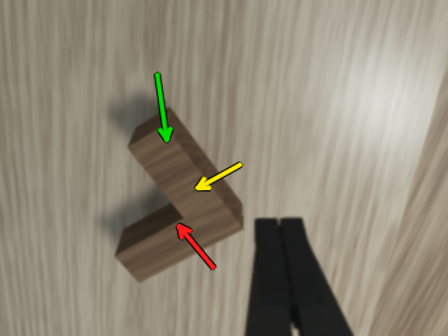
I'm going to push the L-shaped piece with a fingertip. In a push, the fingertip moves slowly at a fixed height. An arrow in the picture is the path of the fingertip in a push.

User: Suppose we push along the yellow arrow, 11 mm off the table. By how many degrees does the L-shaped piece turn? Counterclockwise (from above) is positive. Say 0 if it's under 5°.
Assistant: 0

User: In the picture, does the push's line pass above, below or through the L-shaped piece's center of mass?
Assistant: Through it

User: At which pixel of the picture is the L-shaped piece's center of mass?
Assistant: (179, 202)

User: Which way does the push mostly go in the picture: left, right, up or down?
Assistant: left

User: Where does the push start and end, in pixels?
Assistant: From (240, 164) to (197, 188)
